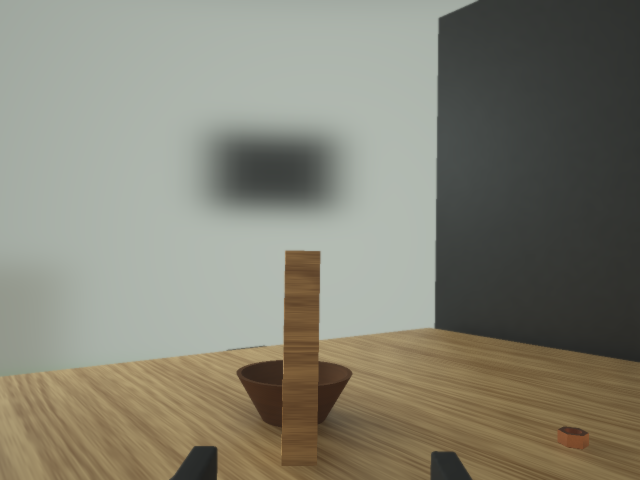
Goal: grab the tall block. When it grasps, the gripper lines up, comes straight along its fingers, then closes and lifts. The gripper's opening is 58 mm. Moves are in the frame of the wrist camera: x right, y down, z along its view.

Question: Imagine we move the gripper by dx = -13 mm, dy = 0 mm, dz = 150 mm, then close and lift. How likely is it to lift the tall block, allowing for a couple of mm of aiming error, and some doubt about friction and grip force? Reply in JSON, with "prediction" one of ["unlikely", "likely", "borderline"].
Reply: {"prediction": "unlikely"}

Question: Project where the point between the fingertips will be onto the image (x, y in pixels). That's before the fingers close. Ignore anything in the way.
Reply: (299, 355)
